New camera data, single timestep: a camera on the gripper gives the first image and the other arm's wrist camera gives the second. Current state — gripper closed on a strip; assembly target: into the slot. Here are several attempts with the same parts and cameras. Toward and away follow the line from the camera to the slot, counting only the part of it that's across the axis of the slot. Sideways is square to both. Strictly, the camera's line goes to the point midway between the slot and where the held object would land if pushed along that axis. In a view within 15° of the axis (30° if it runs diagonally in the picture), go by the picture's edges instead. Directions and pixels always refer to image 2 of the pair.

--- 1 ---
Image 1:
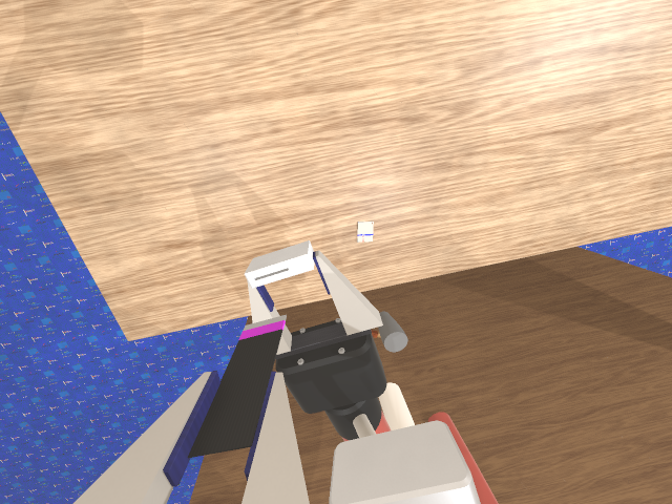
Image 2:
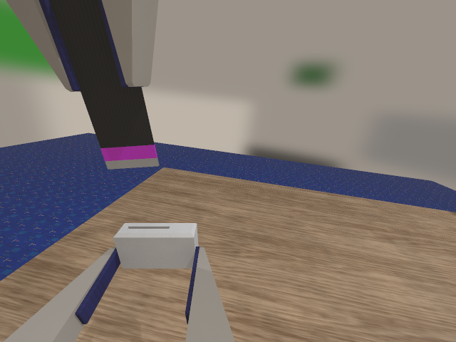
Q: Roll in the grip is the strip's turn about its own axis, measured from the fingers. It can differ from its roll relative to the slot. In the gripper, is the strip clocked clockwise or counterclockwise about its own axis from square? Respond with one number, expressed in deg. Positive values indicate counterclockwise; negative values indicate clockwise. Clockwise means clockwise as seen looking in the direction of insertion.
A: 18
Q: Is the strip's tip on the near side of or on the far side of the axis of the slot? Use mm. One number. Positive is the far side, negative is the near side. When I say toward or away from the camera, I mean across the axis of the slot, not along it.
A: -7
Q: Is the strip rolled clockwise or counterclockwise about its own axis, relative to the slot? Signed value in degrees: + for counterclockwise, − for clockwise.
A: 1
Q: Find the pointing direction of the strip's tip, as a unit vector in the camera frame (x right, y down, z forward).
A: [0.06, 0.91, 0.41]

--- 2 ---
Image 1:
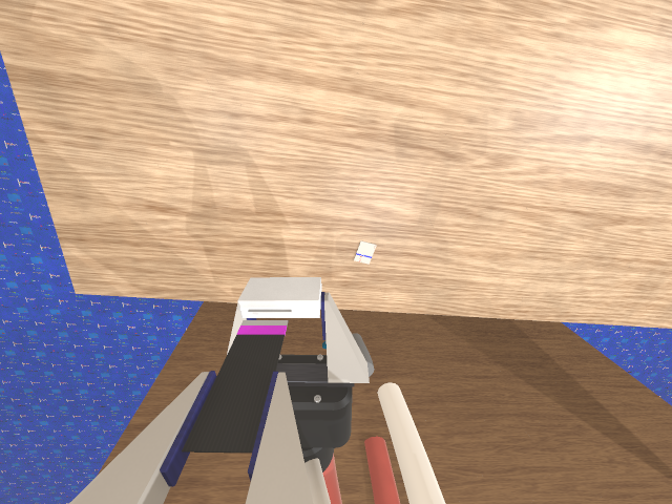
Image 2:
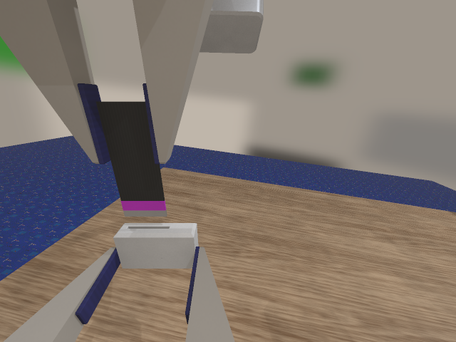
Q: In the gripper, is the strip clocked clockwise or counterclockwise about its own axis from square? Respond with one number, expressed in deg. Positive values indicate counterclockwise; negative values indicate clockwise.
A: 0
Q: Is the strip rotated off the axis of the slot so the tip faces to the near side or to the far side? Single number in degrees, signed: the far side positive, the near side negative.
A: 0
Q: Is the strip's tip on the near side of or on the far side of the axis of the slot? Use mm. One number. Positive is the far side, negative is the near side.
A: 0
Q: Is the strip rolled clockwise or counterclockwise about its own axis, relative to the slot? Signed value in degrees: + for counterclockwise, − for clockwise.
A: 0
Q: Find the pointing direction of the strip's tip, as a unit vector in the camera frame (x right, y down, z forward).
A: [0.00, 0.93, 0.38]

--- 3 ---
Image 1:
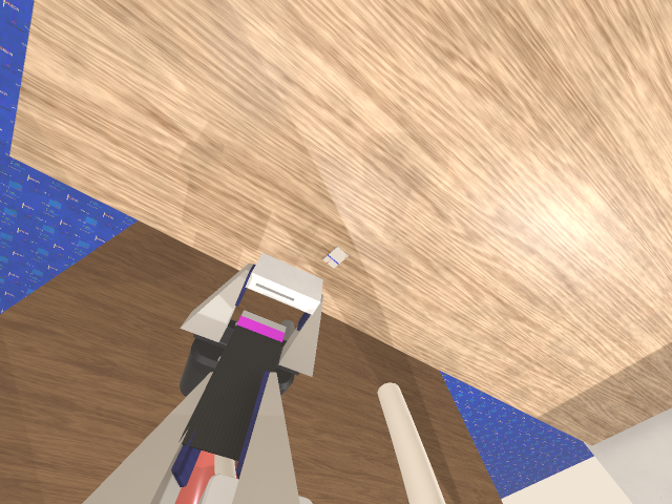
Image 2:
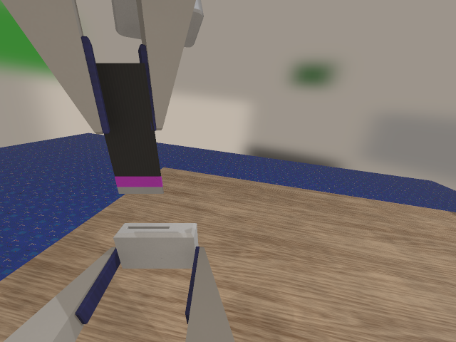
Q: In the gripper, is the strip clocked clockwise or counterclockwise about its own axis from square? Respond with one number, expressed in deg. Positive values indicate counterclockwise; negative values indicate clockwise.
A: -28
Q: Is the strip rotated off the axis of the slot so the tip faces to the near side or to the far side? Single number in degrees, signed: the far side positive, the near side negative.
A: 0
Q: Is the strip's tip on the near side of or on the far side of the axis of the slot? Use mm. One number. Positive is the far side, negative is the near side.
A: 0
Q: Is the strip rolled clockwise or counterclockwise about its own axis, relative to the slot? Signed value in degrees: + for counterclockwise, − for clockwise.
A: 0
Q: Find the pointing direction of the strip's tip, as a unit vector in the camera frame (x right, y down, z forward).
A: [0.00, 0.93, 0.38]
